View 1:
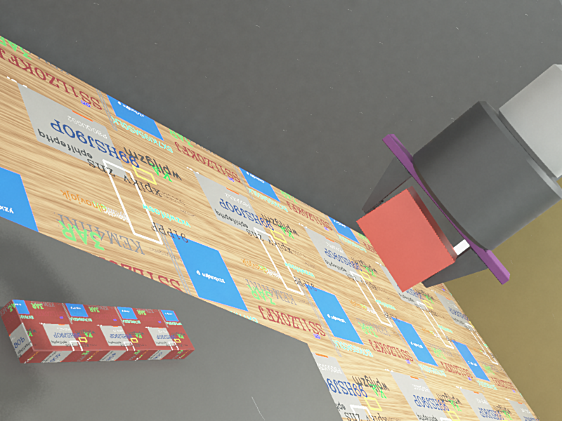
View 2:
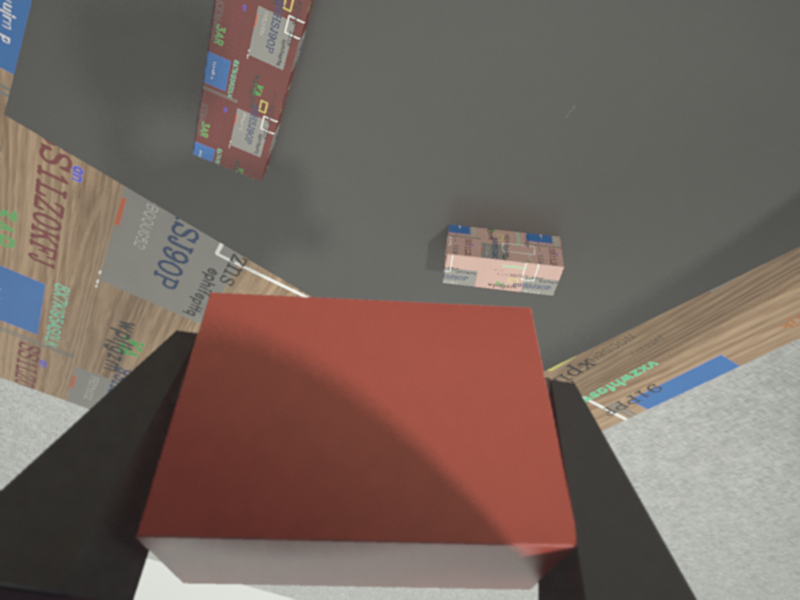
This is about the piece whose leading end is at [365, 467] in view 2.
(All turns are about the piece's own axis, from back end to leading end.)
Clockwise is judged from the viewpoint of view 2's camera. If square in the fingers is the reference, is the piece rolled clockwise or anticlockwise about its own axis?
anticlockwise
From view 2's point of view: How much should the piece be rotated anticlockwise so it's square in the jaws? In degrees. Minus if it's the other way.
-6
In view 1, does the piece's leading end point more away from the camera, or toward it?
toward
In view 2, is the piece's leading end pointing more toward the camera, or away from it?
away
